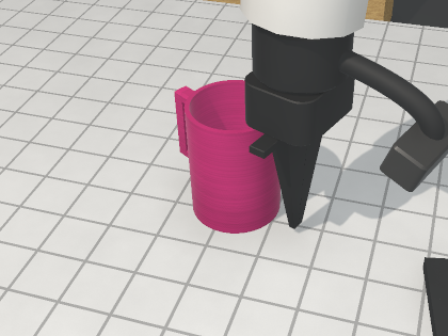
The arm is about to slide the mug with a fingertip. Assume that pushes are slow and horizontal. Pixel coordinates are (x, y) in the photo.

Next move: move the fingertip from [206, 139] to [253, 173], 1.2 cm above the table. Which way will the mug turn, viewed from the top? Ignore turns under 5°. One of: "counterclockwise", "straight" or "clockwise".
clockwise
